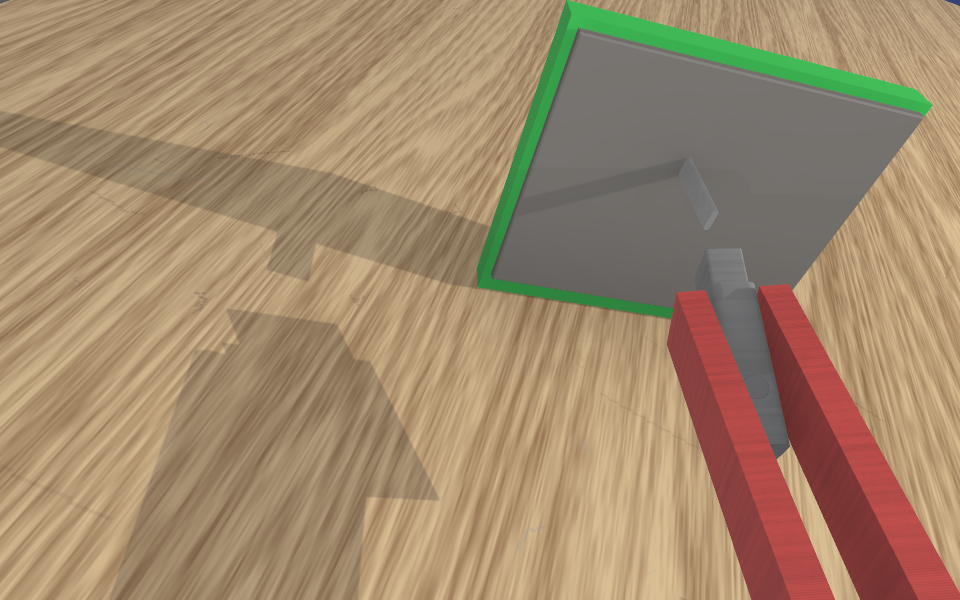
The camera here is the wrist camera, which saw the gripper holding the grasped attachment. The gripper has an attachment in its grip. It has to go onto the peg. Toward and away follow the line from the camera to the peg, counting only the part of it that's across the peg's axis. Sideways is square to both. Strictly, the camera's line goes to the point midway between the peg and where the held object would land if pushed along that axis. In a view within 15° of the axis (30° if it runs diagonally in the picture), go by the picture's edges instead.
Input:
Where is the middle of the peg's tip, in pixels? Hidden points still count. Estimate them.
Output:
(711, 220)

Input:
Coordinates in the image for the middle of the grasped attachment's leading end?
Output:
(716, 262)

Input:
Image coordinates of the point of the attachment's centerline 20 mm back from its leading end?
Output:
(733, 350)

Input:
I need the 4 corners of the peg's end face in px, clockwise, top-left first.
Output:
(714, 210), (719, 211), (708, 230), (702, 229)

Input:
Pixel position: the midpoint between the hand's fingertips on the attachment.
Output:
(725, 314)

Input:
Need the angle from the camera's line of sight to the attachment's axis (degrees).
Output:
58°

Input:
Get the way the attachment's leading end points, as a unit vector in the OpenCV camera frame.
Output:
[0.01, -0.86, 0.50]

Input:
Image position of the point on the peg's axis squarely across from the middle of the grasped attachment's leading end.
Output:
(729, 258)

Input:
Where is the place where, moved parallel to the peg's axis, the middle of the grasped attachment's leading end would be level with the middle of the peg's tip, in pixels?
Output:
(699, 225)

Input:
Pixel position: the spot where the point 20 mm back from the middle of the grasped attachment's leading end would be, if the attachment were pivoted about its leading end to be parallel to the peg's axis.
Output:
(749, 333)

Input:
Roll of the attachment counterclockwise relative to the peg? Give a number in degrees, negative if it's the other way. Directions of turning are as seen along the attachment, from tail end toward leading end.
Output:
18

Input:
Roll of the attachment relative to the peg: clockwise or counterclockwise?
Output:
counterclockwise

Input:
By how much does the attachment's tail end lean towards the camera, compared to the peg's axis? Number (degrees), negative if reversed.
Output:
-12

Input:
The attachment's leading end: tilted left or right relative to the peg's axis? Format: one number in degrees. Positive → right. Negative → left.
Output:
11

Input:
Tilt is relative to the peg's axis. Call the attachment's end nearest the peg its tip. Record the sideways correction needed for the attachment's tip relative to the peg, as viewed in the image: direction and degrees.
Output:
Left, 11°
